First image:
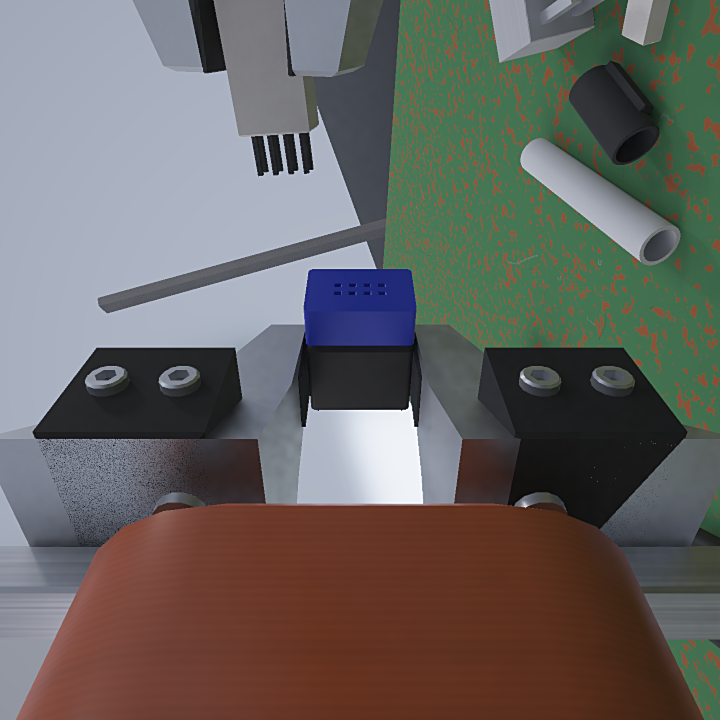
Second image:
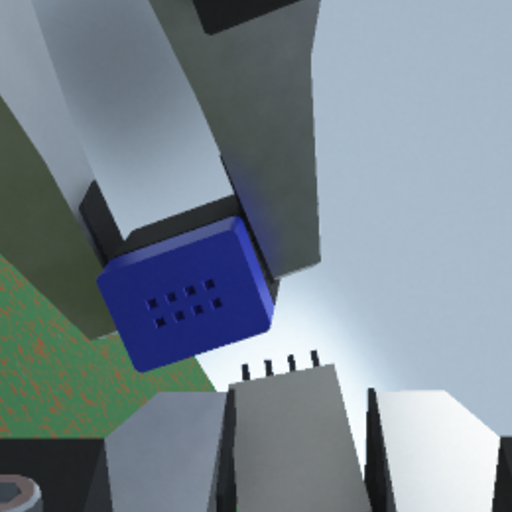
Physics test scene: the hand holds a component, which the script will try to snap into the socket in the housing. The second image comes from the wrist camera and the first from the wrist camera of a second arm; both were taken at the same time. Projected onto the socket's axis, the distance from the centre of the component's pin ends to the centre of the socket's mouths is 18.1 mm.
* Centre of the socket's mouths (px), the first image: (359, 288)
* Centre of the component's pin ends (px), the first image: (286, 172)
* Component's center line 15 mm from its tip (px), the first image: (270, 67)
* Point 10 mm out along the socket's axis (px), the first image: (359, 236)
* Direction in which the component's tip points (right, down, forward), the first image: [0.09, 0.86, 0.51]
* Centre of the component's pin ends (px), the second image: (281, 370)
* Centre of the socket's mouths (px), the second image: (184, 303)
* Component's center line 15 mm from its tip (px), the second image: (293, 440)
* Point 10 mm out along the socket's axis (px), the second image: (172, 330)
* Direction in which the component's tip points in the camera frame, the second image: [-0.07, -0.56, 0.83]
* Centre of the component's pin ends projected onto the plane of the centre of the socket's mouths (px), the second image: (289, 317)
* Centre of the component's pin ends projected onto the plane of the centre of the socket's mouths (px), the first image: (294, 271)

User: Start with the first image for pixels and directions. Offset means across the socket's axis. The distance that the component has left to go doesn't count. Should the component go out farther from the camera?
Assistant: No

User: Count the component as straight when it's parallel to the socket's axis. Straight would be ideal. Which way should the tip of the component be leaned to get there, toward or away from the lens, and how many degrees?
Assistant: Away from the lens, 9°

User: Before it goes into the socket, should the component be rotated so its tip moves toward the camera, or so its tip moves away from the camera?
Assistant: It should be rotated so its tip moves away from the camera.

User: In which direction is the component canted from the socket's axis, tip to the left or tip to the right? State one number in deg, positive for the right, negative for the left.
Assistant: 4

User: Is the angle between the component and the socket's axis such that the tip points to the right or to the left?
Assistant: Right

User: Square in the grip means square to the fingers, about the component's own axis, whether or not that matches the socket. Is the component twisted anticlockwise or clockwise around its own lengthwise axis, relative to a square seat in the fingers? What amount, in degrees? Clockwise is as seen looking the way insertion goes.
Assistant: 10° anticlockwise

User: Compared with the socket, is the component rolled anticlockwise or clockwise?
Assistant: Clockwise

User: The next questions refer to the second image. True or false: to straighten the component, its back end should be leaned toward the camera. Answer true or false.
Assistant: true

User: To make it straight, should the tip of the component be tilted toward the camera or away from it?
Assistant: The tip should be tilted 4° away from the camera.
